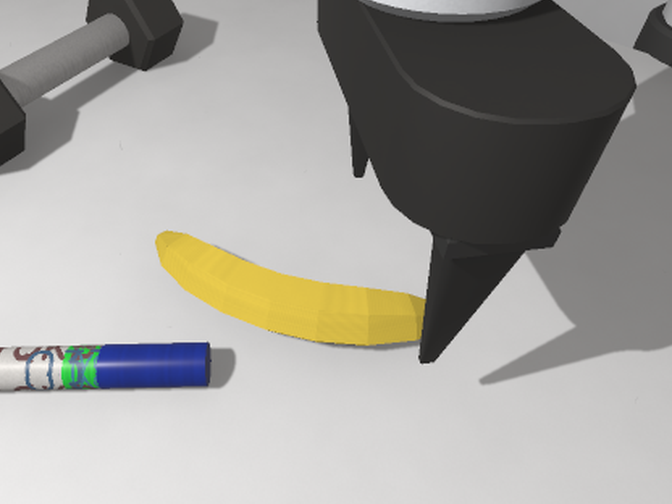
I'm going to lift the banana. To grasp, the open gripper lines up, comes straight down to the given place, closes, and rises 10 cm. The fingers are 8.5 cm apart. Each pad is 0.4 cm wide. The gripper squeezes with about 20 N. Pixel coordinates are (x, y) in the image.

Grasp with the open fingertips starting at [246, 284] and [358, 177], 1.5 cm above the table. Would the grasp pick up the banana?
No
